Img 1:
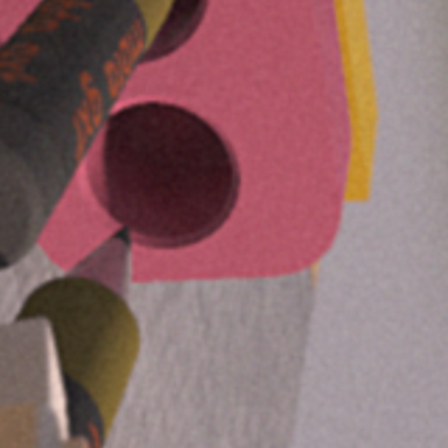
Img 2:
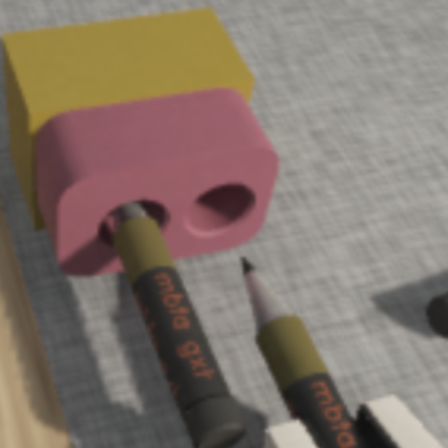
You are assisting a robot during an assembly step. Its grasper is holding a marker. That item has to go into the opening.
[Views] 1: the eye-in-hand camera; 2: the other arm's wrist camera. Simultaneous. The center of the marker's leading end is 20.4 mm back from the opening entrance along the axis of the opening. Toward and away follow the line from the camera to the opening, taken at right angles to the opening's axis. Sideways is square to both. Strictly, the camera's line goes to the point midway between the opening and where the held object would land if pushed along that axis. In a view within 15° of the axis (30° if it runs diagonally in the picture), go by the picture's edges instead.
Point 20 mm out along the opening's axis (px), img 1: (132, 229)
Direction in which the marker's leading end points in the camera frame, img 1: [0.31, -0.30, 0.90]
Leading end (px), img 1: (125, 231)
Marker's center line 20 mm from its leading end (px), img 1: (95, 296)

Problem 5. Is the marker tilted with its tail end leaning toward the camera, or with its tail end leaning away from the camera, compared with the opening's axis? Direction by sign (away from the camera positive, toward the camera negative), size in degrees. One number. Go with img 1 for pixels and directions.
0

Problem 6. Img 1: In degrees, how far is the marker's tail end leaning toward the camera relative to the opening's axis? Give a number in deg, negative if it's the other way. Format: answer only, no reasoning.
0
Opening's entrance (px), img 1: (156, 174)
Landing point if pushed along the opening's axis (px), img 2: (219, 212)
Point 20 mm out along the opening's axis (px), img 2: (242, 255)

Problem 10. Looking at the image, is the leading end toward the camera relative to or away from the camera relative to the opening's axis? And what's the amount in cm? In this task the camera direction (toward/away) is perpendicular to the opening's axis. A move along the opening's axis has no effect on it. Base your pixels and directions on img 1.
Away, 0.05 cm
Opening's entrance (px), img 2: (220, 210)
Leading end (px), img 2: (242, 257)
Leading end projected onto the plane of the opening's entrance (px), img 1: (150, 174)

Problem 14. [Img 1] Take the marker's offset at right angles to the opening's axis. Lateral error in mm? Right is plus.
-0.8 mm

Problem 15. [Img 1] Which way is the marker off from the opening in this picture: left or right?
left

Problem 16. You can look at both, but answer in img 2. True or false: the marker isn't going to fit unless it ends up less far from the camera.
True

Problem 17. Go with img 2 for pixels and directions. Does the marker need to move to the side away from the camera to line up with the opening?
No
